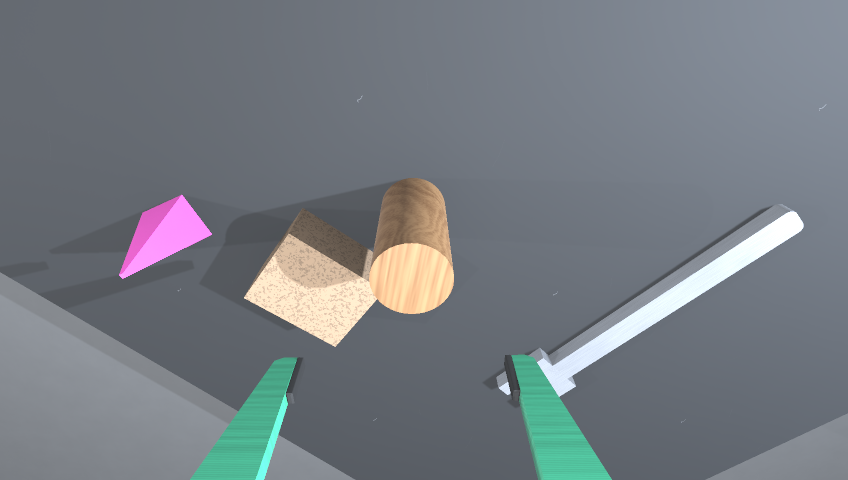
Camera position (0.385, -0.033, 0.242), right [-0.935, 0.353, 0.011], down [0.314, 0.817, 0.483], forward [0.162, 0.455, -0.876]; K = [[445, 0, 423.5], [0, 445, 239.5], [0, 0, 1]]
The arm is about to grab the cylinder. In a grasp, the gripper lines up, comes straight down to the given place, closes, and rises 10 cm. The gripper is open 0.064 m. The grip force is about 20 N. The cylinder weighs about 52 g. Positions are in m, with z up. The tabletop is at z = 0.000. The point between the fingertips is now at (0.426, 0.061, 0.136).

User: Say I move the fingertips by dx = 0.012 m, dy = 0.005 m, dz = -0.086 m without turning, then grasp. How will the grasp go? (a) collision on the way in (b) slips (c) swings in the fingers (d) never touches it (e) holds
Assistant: e

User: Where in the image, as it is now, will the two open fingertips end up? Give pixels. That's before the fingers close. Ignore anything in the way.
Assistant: (327, 249) and (455, 248)

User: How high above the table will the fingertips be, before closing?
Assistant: 0.049 m
